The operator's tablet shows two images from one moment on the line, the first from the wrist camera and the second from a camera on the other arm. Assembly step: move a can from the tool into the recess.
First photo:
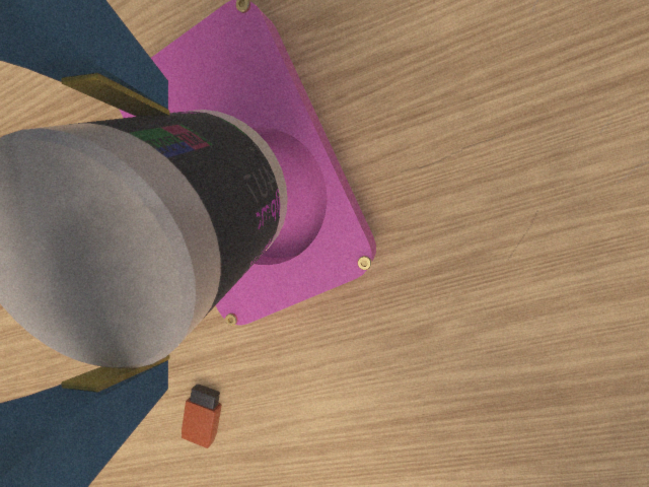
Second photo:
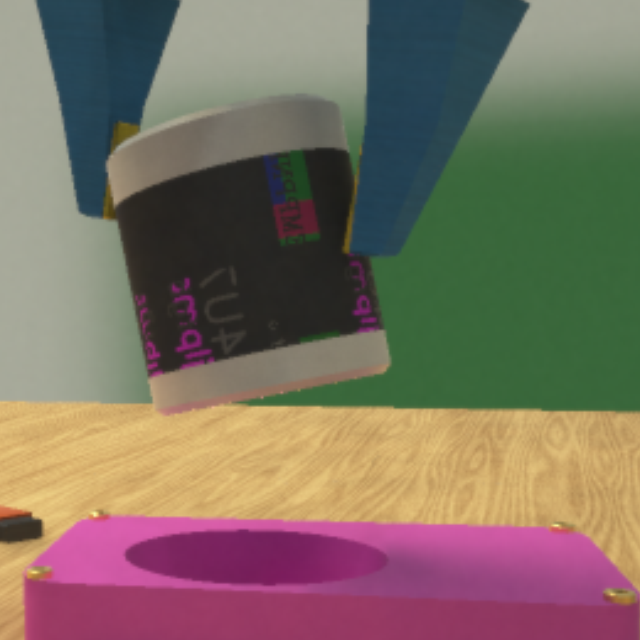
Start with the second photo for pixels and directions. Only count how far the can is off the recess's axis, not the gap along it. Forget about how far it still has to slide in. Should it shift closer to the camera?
No
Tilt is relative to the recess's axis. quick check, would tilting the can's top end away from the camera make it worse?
yes
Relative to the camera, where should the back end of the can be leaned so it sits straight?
Toward the camera
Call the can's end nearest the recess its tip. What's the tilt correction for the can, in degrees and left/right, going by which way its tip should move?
11.2° left
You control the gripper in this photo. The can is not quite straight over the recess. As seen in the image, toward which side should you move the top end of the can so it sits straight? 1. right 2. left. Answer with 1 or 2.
1
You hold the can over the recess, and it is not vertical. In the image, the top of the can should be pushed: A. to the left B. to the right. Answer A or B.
B
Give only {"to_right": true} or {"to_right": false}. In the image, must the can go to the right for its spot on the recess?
{"to_right": false}
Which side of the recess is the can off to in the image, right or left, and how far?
Right, 4.3 mm
